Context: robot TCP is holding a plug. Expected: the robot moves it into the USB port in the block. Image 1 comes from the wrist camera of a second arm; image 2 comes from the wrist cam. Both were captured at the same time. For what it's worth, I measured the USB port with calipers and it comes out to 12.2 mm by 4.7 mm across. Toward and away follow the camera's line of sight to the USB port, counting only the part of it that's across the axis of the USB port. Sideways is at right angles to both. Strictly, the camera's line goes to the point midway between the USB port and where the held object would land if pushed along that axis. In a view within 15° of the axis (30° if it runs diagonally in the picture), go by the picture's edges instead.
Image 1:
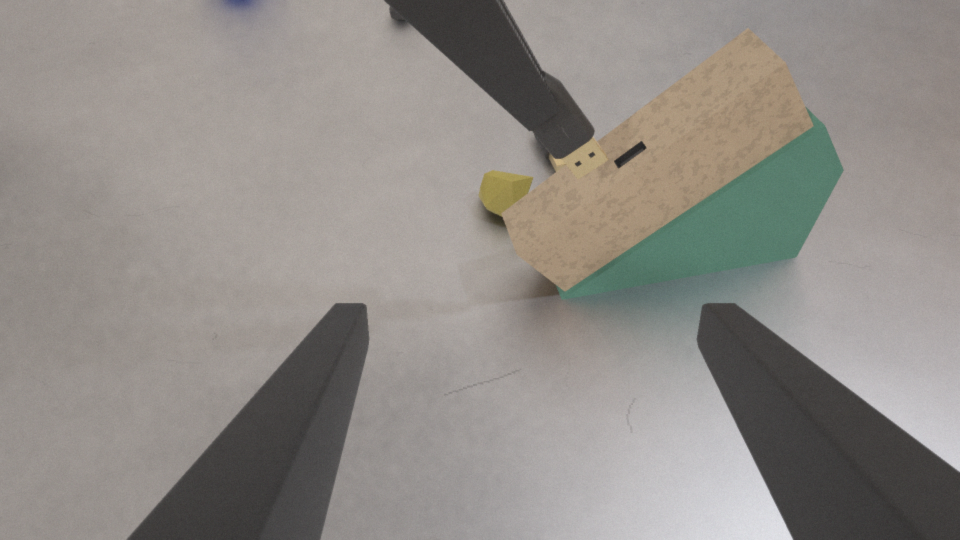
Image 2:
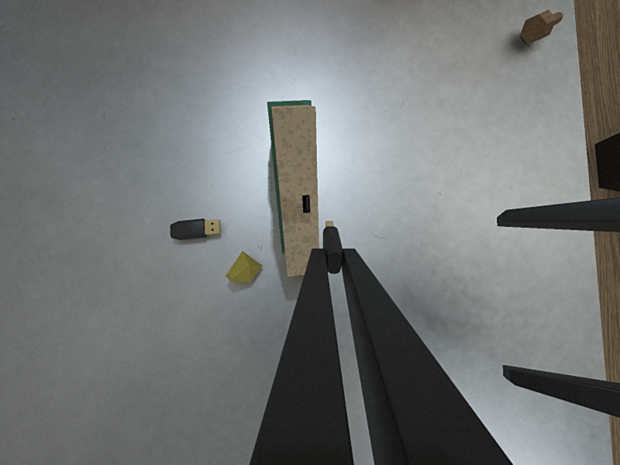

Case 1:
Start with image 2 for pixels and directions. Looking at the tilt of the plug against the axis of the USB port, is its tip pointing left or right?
Right

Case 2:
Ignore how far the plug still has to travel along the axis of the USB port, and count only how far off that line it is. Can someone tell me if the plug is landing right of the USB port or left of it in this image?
It's landing right of it.

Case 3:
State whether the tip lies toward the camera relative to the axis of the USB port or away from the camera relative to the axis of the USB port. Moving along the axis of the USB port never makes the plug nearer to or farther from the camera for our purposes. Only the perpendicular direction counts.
Away

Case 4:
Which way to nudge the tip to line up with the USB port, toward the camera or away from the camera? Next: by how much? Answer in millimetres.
14.0 mm toward

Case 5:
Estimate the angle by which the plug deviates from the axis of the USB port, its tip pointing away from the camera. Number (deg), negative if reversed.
5

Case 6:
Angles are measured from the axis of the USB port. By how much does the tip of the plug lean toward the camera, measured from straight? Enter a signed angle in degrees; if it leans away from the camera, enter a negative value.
-5°
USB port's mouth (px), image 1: (630, 154)
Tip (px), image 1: (591, 166)
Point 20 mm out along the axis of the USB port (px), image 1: (603, 122)
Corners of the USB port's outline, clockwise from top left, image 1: (613, 161), (641, 140), (647, 148), (618, 169)
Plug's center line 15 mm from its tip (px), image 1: (569, 136)
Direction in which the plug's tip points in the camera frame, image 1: [0.59, 0.54, 0.59]
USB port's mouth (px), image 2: (306, 204)
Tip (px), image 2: (328, 230)
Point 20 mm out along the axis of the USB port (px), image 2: (310, 216)
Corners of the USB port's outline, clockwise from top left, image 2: (302, 195), (309, 194), (310, 212), (303, 213)
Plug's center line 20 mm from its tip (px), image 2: (331, 245)
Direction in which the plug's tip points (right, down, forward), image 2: [0.00, -0.41, 0.91]
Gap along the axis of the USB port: 17.5 mm
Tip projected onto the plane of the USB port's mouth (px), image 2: (323, 218)
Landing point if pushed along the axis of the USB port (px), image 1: (615, 192)

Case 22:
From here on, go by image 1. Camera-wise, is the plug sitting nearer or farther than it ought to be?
nearer

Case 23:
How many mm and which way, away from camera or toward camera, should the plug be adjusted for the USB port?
9.8 mm away from the camera.
